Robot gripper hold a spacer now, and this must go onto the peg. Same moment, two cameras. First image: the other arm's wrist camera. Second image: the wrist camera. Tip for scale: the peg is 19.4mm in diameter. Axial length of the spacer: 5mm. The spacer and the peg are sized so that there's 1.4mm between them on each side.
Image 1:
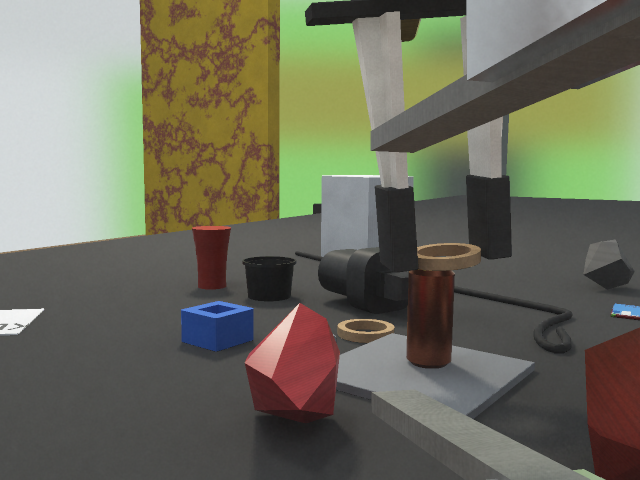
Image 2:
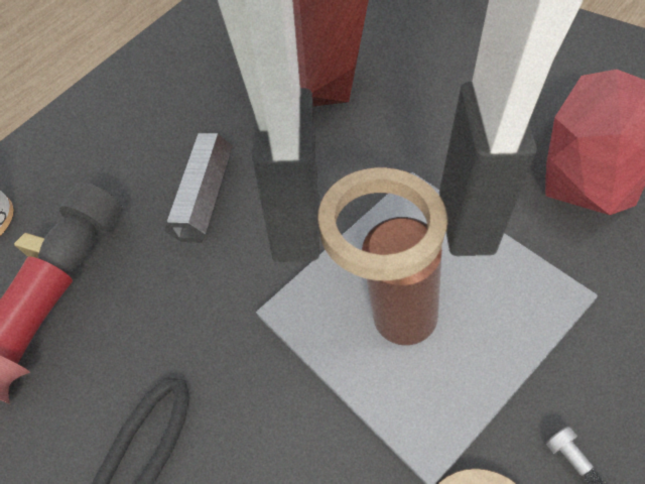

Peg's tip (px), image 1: [431, 267]
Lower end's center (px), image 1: [444, 262]
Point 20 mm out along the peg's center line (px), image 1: [433, 221]
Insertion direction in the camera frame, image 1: [-0.01, 0.99, 0.12]
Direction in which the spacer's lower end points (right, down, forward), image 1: [0.09, 0.98, 0.19]
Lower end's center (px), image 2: [381, 227]
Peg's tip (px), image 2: [401, 245]
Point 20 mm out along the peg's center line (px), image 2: [398, 195]
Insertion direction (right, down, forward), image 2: [0.14, 0.53, 0.83]
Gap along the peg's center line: 3.0 mm
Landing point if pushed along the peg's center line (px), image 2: [382, 234]
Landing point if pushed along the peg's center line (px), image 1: [444, 269]
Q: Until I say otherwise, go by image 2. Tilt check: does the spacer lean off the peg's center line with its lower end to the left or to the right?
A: Left
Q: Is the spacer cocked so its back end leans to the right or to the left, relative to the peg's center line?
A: Right
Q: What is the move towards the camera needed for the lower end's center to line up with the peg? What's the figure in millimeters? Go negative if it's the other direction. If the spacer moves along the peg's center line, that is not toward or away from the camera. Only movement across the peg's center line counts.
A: 3.5
